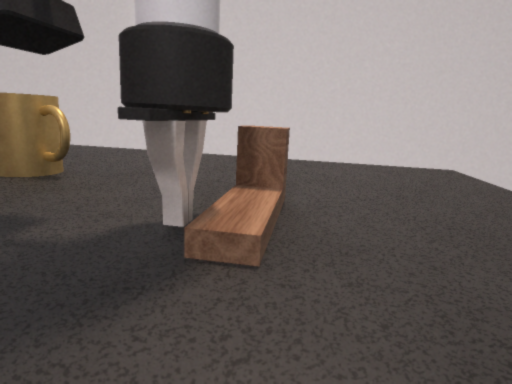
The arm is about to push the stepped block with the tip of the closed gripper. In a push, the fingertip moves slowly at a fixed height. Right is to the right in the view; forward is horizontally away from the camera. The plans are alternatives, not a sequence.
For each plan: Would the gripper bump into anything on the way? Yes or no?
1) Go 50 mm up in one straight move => No
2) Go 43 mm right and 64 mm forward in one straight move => Yes
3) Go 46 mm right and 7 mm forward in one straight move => Yes
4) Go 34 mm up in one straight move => No
